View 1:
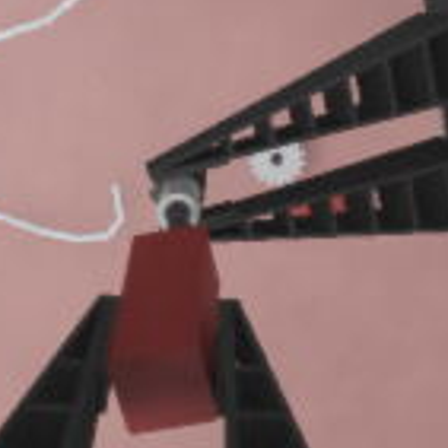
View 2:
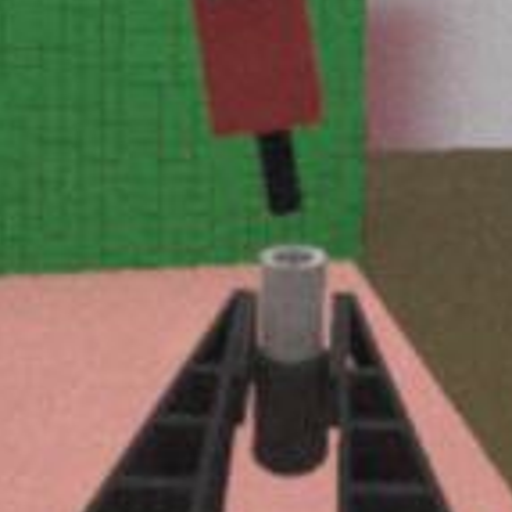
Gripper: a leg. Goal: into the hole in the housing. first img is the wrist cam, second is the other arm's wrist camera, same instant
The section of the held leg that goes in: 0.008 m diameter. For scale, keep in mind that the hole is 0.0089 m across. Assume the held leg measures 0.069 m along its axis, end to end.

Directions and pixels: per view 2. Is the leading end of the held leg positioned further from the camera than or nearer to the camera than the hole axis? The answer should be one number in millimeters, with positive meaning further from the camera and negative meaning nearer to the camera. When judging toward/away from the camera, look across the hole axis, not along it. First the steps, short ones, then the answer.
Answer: View 2: tip at (286, 211), hole at (293, 256)
View 1: tip at (179, 228), hole at (177, 213)
Let g be the gap along the axis, d the offset away from view 2's camera, and s the offset to the right in view 2
s ≈ -1.6 mm
In view 2 it looks 8.9 mm out along the axis: 0.94 g + 0.33 d = 8.9
In view 1 it looks 1.4 mm across the axis (right is positive): -0.9 d - 0.44 s = 1.4
Solving: g = 9.7 mm, d = -0.8 mm
Answer: -0.8
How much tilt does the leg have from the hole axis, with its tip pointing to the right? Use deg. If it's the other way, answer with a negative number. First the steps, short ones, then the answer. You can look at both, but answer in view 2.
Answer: Tip at (286, 211)
30 mm back along its center line: (262, 64)
If it were straight, that would be at (288, 62)
The difference has a component of 26.0 px to the left
At about 5.01 px/mm, that's 26.0 / 5.01 = 5.2 mm
Its rear end leans asin(5.2 / 30) = 10° that way, so its tip points to the right
Answer: +10
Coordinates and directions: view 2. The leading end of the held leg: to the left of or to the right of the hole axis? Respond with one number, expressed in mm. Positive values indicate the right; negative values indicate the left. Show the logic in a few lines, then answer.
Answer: Tip at (286, 211), hole at (293, 256)
Gap along the axis ≈ 9.7 mm
Pushed straight in, it lands at (285, 258)
Its miss has a component of 7.8 px to the left
Scale that way ≈ 4.9 px/mm
Offset = 7.8 / 4.9 = 1.6 mm
Answer: -1.6
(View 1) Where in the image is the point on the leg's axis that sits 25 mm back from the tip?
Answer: (174, 275)
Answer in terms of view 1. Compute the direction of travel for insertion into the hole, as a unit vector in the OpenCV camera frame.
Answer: [0.02, -0.17, 0.98]
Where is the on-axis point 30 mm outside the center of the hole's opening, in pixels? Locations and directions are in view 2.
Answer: (295, 110)
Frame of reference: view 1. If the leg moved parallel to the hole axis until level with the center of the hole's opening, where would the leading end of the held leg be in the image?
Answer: (181, 217)
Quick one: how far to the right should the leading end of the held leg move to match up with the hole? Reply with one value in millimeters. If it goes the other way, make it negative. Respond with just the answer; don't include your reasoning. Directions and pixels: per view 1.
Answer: -1.4
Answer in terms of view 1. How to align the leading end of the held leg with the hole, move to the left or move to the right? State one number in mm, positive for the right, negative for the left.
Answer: -1.4
